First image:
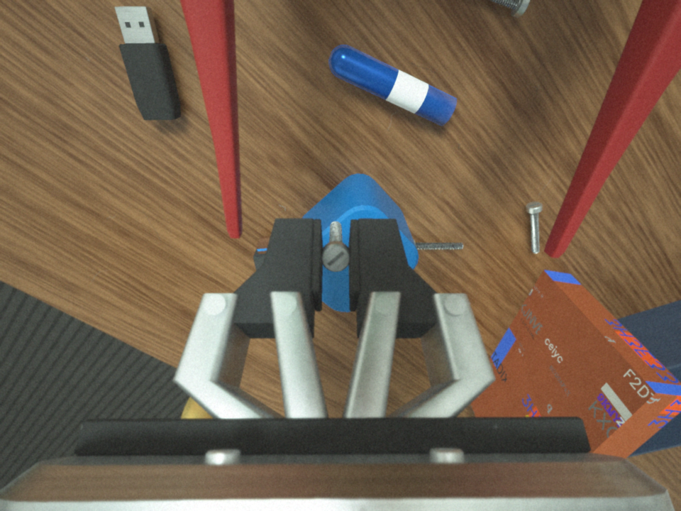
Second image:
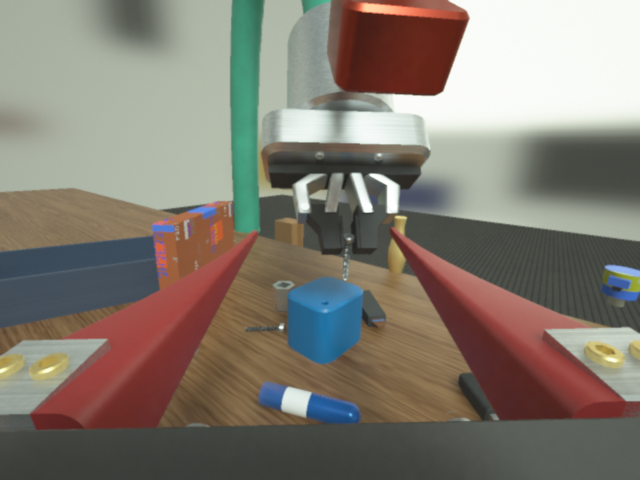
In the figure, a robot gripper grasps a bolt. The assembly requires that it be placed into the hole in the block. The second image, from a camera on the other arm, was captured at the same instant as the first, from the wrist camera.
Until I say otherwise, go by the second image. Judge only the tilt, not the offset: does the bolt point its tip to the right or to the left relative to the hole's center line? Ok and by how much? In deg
left, 2°
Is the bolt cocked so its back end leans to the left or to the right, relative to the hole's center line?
right
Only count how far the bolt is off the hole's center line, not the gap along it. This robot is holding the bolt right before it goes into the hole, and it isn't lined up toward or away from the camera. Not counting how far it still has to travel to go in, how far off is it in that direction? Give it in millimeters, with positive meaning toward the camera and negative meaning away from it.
+11.4 mm
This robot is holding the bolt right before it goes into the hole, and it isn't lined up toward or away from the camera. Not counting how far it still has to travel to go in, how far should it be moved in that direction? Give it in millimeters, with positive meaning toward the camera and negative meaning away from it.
-11.4 mm
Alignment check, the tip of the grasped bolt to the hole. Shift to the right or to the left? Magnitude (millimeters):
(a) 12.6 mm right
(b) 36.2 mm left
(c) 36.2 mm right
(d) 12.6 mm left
d
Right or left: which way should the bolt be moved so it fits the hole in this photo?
left
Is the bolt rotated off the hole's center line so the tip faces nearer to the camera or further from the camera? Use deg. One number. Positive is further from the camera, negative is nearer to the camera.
11
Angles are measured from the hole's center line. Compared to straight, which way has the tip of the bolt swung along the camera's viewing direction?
Away from the camera
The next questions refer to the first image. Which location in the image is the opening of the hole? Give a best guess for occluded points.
(361, 229)
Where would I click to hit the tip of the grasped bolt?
(335, 226)
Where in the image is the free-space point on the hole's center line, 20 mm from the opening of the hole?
(365, 254)
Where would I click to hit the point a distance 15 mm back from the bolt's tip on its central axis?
(335, 240)
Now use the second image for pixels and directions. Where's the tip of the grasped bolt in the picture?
(344, 278)
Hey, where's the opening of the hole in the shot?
(324, 302)
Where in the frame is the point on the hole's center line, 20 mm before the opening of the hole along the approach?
(325, 275)
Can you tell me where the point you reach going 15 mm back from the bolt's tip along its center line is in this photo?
(346, 257)
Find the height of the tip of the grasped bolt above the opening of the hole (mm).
23.5 mm
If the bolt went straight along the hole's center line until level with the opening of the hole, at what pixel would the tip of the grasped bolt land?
(343, 312)
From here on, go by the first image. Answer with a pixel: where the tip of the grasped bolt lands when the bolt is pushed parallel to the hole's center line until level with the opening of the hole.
(336, 199)
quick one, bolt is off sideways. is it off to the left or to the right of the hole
to the left
